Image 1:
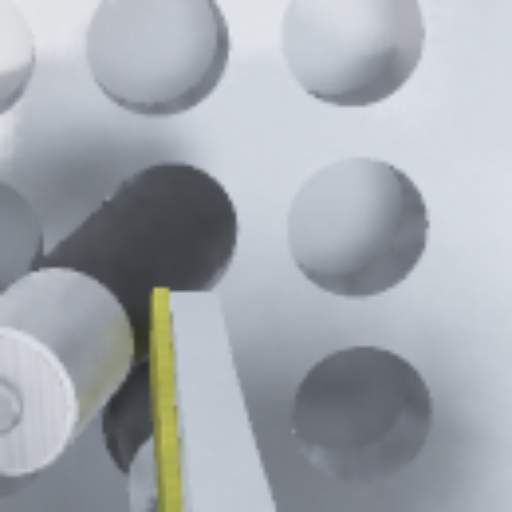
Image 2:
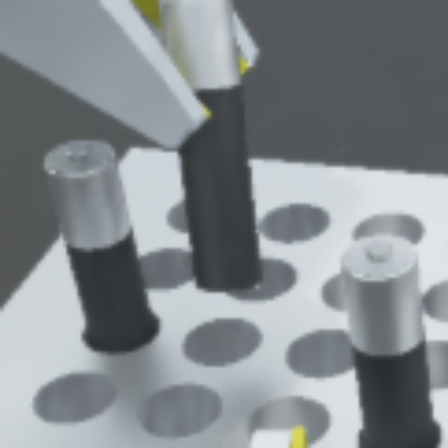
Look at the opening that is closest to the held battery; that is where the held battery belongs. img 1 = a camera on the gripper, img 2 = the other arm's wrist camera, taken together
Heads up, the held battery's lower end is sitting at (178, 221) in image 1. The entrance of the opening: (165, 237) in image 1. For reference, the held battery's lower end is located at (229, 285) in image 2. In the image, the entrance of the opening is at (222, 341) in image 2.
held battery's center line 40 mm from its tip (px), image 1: (19, 383)
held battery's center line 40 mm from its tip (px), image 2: (198, 22)
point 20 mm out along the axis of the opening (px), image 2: (201, 237)
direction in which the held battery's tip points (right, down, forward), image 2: [0.06, 0.96, 0.29]
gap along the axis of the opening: 12 mm
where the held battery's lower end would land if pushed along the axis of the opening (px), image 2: (240, 344)
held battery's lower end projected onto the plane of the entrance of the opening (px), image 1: (167, 201)
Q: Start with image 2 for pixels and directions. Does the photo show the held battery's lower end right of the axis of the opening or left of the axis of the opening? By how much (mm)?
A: right, 3 mm
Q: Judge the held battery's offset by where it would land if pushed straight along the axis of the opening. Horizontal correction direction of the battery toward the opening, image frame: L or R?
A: L
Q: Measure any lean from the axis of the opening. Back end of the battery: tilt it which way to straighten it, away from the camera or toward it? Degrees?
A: Toward the camera, 21°
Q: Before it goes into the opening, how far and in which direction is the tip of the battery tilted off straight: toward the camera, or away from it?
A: 21° toward the camera
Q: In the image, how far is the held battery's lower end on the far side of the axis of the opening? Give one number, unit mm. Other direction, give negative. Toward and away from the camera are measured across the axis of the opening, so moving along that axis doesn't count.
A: -2
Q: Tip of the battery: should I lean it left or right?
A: Right.
